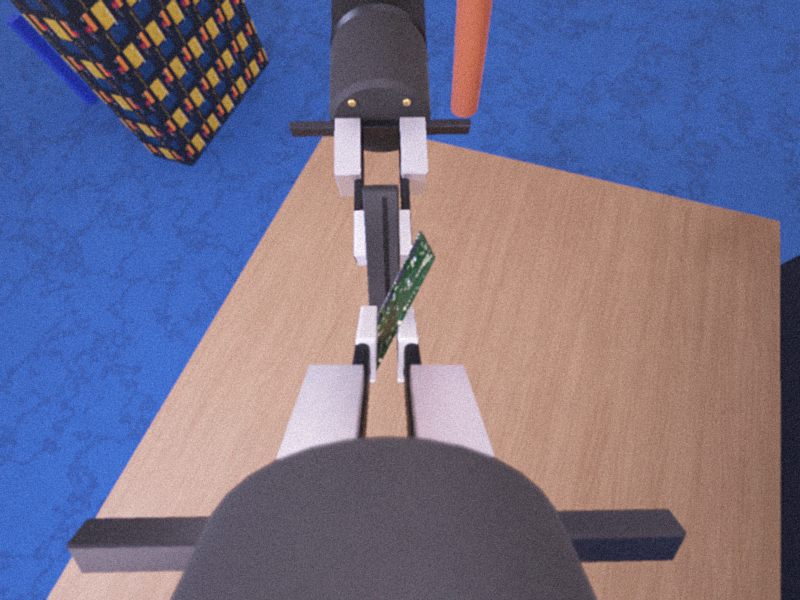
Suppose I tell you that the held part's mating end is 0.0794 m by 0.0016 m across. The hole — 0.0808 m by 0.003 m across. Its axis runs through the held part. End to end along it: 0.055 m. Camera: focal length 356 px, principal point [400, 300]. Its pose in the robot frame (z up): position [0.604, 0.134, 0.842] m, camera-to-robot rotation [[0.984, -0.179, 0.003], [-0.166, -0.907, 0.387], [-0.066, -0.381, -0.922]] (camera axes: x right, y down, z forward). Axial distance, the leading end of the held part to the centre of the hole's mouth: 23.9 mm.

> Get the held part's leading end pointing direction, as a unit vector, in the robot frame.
[0.04, 0.69, -0.73]
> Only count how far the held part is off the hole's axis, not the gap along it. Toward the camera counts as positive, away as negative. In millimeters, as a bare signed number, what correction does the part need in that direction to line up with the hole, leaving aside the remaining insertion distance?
8.1
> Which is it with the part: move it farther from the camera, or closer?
Move it closer to the camera, 8.1 mm.
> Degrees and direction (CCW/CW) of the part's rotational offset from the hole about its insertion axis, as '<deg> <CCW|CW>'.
26 CW
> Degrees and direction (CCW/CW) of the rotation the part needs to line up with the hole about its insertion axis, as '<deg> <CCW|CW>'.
26 CCW
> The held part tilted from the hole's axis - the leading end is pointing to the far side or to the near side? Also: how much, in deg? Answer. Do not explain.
Far side, 7 degrees
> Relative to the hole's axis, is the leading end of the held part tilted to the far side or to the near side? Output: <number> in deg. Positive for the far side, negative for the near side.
7
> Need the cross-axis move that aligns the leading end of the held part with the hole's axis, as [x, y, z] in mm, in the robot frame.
[0.8, 5.2, 6.2]
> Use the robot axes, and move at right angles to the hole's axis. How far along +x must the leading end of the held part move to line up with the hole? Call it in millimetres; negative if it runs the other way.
0.8
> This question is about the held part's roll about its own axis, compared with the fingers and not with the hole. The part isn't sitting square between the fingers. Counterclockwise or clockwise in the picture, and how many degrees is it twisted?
Clockwise, 25°
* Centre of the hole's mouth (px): [386, 267]
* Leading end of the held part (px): [388, 297]
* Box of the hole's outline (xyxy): [381, 197, 391, 325]
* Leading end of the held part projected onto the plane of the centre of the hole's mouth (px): [388, 279]
